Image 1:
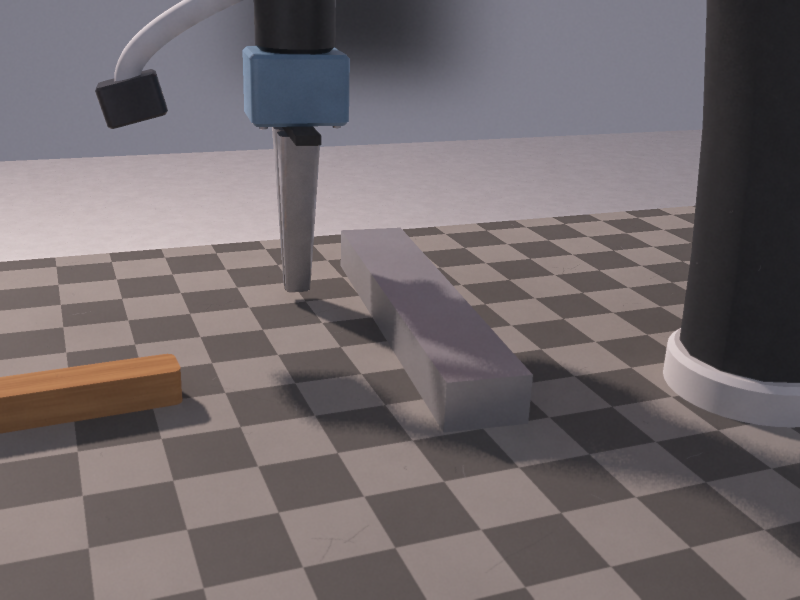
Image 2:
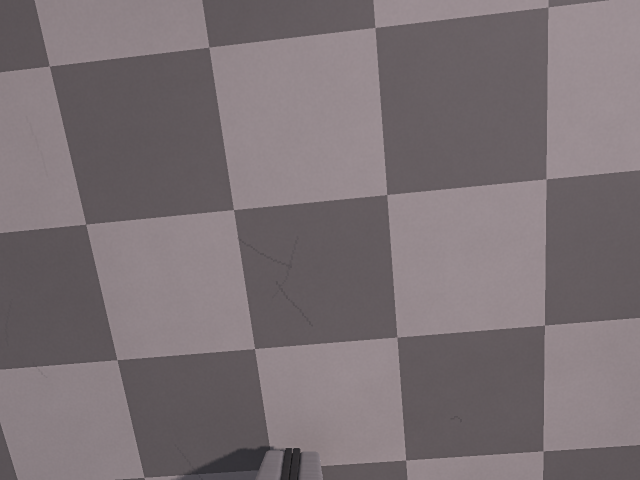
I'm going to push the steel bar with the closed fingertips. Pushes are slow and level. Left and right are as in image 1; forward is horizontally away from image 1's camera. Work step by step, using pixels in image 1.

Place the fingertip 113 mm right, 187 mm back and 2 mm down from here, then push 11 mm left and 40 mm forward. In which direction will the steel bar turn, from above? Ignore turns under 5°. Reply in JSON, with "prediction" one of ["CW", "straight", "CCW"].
Center of mass: (417, 309)
Path: (512, 454) to (479, 409)
The line of the push goes through the center of mass.
That leaves almost no lever to turn it.
Answer: {"prediction": "straight"}
